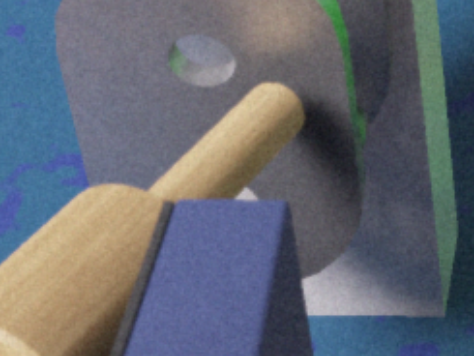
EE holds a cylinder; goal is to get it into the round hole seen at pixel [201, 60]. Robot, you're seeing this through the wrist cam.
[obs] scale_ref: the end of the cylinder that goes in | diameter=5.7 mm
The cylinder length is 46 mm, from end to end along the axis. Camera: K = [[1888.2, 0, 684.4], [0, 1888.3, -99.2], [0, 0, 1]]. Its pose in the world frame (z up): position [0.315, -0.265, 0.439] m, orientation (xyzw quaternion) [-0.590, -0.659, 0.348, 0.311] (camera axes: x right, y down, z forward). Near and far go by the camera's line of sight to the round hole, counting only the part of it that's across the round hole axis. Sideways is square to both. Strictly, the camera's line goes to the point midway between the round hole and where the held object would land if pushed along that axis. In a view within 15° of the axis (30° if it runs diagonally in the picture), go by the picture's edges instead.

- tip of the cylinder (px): (275, 110)
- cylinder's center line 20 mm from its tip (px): (169, 218)
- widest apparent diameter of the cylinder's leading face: 61 px
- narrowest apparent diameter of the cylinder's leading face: 50 px
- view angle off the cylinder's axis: 37.6°
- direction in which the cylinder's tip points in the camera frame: [0.25, -0.34, 0.91]
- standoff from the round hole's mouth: 3.7 mm
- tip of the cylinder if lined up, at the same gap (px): (192, 86)
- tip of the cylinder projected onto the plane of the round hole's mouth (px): (283, 84)
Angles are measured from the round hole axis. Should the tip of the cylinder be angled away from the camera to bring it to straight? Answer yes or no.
no
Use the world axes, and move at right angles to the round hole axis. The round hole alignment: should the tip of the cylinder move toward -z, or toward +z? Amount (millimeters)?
+z, 2.8 mm
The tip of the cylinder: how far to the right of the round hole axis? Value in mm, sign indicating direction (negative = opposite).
7.9
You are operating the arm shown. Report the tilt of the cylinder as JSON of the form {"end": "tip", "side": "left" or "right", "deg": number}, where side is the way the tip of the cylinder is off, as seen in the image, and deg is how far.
{"end": "tip", "side": "right", "deg": 17.4}
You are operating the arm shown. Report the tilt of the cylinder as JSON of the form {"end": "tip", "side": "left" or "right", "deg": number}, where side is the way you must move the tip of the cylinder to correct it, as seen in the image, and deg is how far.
{"end": "tip", "side": "left", "deg": 17.4}
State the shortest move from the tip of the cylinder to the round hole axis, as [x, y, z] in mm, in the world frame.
[0.7, -7.3, 2.8]
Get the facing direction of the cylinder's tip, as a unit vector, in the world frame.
[-0.96, 0.14, -0.23]
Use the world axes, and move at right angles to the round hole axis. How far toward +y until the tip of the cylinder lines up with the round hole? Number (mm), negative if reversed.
-7.3
